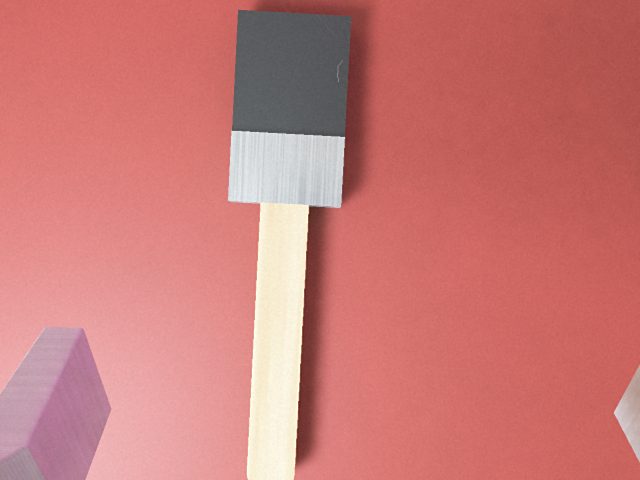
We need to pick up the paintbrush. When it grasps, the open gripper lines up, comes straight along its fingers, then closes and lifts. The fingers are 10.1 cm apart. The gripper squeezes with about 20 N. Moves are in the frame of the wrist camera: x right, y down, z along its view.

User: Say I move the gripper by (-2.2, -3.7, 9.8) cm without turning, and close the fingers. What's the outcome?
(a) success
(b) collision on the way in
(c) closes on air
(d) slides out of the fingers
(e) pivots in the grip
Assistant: a

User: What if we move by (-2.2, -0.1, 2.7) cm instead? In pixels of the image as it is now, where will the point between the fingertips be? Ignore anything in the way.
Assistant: (266, 343)

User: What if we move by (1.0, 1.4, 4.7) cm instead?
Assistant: (389, 382)

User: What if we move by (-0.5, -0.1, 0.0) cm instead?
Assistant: (342, 369)

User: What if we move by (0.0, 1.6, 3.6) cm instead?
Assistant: (354, 401)

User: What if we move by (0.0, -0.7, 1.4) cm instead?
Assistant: (361, 325)

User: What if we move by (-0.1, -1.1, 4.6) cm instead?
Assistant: (347, 293)
